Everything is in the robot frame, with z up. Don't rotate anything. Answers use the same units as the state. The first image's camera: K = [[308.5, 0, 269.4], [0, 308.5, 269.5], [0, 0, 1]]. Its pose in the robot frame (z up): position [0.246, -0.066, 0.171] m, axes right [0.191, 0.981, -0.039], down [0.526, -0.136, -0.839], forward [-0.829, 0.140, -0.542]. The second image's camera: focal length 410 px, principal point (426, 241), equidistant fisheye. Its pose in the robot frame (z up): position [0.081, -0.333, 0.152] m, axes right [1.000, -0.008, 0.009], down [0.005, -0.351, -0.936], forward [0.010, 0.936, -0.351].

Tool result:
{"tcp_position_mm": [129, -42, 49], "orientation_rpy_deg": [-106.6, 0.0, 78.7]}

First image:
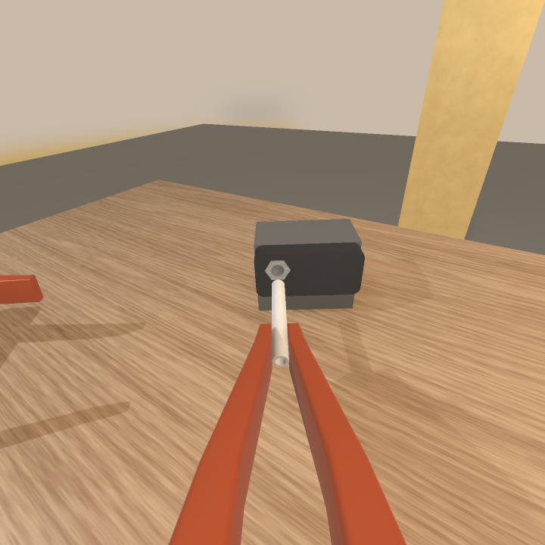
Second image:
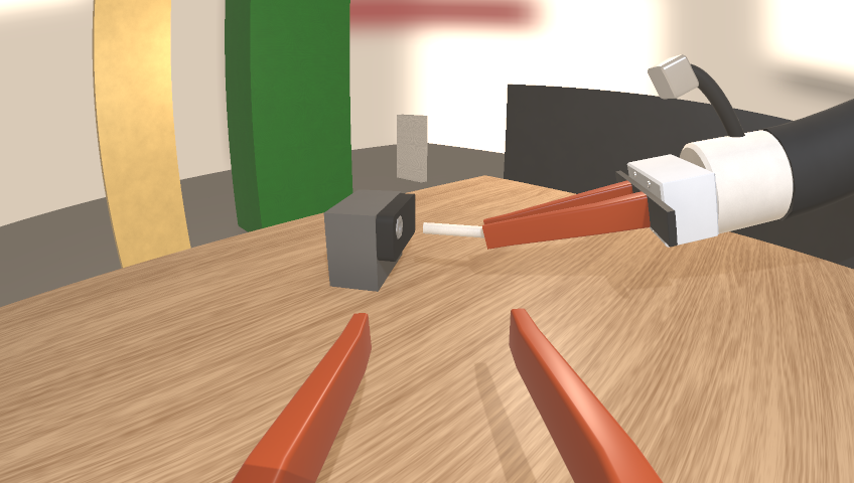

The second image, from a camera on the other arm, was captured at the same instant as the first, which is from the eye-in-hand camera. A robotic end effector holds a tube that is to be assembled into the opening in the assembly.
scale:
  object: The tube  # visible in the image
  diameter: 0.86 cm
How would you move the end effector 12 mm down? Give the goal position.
[129, -42, 37]
